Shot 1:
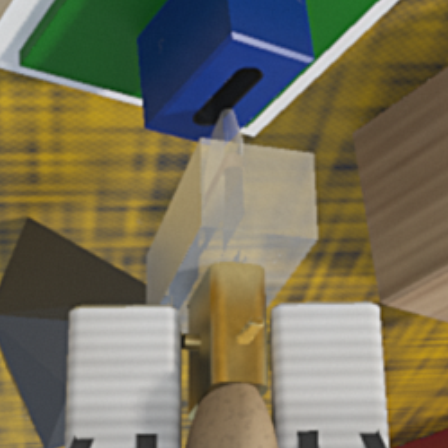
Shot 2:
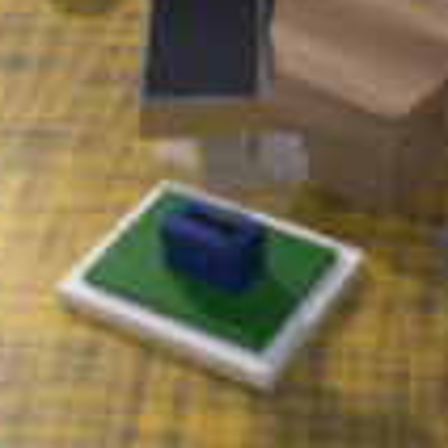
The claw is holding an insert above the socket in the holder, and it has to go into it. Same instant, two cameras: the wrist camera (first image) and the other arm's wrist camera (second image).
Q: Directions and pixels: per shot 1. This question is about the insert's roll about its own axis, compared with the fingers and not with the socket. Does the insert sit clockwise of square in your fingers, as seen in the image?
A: Yes
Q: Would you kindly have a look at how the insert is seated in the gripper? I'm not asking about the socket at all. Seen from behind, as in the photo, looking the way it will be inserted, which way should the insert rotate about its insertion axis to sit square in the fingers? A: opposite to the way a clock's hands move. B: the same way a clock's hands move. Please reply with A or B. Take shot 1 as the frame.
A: A
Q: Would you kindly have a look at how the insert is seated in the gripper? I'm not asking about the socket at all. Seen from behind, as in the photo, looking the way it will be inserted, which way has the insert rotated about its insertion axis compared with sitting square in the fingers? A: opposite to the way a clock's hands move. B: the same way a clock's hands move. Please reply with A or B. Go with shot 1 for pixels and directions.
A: B
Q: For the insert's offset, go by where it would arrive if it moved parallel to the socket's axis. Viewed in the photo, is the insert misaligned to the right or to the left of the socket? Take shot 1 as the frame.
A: Left
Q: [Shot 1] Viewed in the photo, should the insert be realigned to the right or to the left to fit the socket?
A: Right
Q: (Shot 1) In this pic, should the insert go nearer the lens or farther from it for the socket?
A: Nearer
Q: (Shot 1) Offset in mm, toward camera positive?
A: -3.6 mm
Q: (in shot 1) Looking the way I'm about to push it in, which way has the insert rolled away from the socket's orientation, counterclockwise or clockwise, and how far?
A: Counterclockwise, 17°.
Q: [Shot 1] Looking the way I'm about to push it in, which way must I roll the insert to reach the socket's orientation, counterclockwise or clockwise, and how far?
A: Clockwise, 17°.
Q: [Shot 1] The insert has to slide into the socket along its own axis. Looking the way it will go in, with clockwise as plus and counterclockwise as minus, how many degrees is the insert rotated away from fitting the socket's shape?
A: -17°
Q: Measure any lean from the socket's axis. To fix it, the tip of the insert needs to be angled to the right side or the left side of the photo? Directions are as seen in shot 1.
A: It needs to be angled to the left side.
